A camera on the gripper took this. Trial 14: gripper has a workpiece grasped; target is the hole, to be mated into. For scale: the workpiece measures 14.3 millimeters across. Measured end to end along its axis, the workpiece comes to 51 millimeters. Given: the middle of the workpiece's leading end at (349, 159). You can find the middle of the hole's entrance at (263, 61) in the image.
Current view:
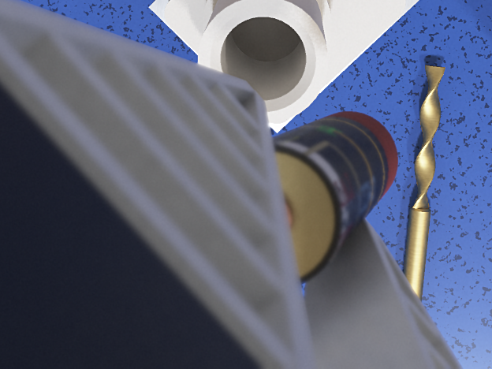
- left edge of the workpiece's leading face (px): (302, 157)
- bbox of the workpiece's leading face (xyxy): [302, 111, 398, 207]
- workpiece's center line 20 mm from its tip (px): (325, 177)
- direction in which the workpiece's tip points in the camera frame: [0.23, -0.02, 0.97]
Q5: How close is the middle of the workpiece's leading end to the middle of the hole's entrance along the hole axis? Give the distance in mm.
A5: Can't tell exactly from nearly end-on: probably 17 to 35 mm. A side view would settle it.
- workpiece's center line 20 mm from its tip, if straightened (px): (359, 210)
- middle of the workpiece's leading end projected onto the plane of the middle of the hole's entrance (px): (339, 102)
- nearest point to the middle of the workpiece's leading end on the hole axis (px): (257, 110)
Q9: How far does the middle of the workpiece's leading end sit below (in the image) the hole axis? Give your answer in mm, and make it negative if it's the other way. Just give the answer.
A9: +7.5
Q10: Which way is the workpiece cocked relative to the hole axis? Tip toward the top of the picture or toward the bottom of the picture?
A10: down
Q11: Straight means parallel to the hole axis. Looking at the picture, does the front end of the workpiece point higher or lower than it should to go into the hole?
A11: lower
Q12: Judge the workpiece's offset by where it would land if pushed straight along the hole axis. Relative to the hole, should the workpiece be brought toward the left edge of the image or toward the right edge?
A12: It should be brought toward the left edge.
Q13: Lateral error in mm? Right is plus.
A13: 13.6 mm
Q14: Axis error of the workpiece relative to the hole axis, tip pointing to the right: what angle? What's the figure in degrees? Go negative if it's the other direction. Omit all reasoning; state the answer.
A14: +13
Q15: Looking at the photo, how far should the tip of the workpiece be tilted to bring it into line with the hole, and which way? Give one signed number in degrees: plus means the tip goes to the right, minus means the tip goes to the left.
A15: -13°
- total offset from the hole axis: 15.5 mm
